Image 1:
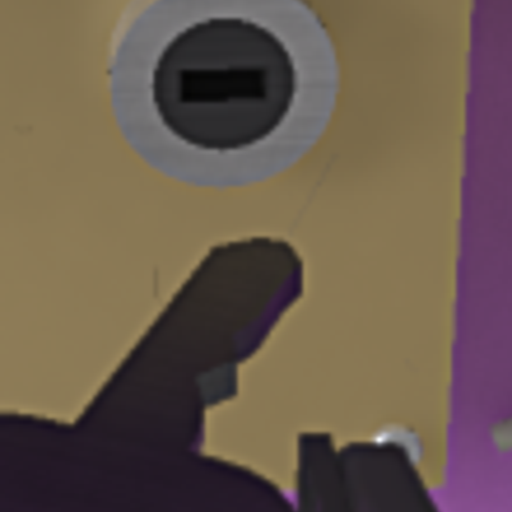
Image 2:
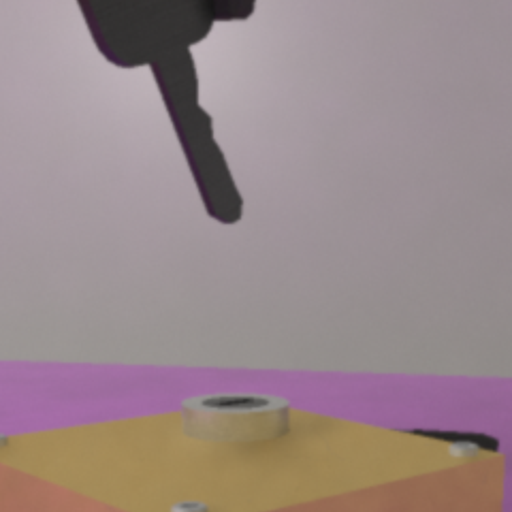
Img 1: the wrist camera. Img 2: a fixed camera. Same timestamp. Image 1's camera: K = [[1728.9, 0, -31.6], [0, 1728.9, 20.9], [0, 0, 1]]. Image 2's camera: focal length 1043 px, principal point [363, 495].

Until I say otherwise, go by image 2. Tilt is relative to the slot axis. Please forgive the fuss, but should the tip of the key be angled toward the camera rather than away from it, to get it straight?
Yes

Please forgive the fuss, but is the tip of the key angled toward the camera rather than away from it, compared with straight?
No

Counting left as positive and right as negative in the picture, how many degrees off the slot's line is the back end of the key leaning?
20°

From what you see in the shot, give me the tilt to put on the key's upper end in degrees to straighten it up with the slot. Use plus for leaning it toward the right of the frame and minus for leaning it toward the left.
20°

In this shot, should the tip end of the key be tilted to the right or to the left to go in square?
It should be tilted to the left.
